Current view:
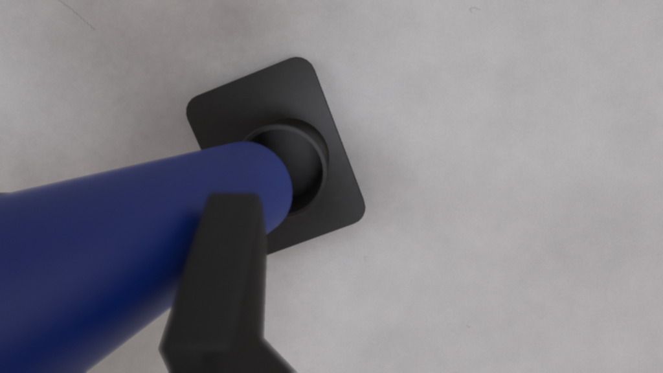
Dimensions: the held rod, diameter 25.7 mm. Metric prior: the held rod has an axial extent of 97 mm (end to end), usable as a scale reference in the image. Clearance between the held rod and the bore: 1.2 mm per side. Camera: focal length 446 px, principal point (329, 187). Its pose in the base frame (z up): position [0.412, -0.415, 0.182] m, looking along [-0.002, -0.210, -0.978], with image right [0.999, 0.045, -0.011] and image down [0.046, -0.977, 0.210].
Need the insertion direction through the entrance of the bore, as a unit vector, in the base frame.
[0.00, 0.00, -1.00]
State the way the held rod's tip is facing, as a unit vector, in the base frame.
[0.25, 0.01, -0.97]
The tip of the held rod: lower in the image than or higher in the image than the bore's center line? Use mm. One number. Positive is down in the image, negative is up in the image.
-0.1
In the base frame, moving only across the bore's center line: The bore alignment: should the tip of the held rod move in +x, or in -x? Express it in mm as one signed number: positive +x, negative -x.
5.2
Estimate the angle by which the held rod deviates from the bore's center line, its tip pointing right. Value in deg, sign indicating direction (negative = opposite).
14
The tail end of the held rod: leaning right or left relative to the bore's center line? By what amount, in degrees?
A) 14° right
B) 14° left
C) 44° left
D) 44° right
B
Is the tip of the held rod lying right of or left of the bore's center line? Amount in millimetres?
left, 5.2 mm
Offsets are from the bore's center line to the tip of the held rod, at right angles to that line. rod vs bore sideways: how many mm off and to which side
5.2 mm, left
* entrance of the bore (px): (279, 172)
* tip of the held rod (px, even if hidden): (250, 187)
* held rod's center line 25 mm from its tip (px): (201, 210)
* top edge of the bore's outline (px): (278, 129)
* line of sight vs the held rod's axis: 28°
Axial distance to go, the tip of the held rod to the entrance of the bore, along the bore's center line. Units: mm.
Unclear when looking along the axis: about 16 to 32 mm. A look from the side would help.
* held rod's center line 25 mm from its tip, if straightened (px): (229, 211)
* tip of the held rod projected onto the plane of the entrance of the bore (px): (263, 172)
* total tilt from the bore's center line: 14°
